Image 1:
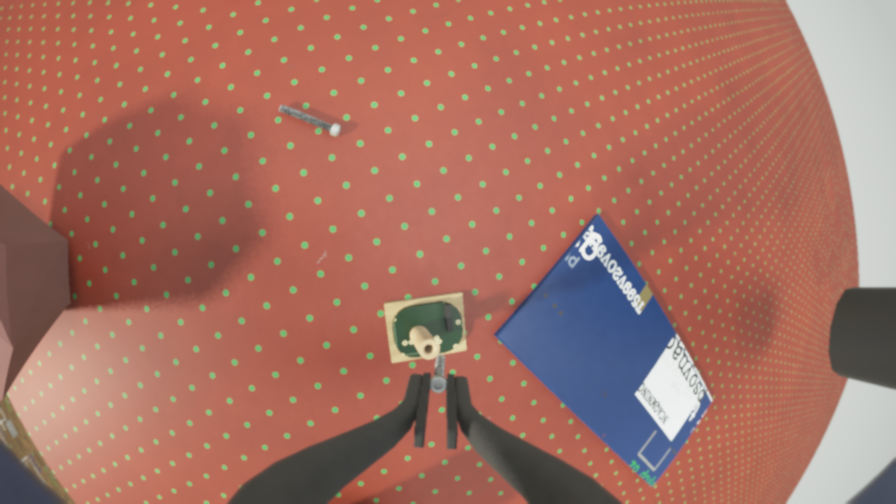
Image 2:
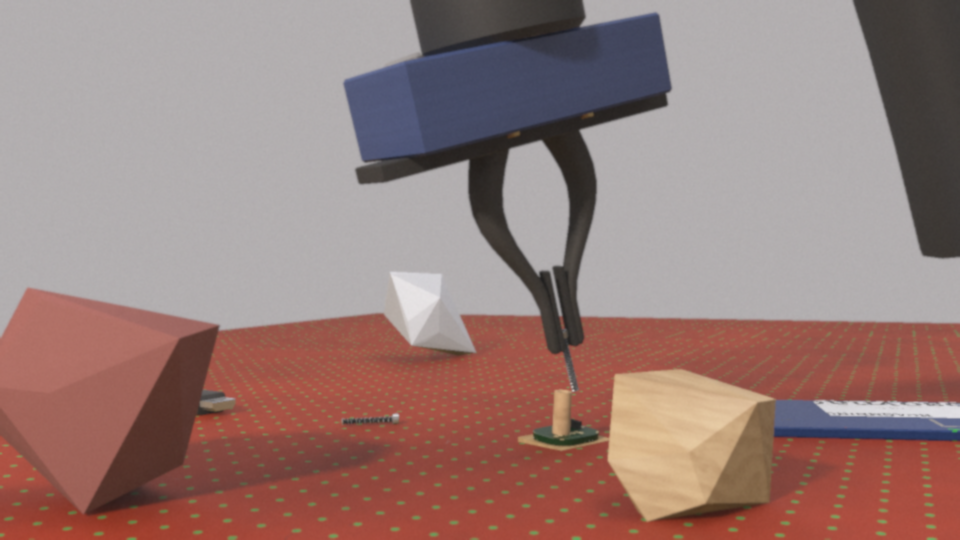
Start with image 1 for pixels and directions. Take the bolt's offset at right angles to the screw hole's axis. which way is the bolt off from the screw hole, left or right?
right

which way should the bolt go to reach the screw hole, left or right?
left

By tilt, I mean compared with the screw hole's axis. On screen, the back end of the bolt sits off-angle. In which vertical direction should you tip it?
Down

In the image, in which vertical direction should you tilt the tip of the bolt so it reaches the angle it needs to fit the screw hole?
Up

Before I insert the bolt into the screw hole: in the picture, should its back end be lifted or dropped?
Dropped

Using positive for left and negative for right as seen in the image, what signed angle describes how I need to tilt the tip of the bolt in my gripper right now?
17°

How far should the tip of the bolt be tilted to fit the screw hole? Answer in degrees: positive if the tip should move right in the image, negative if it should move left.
-17°

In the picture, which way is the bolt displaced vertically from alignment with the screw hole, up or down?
Down

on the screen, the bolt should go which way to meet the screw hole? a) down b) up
b

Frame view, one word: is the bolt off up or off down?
down
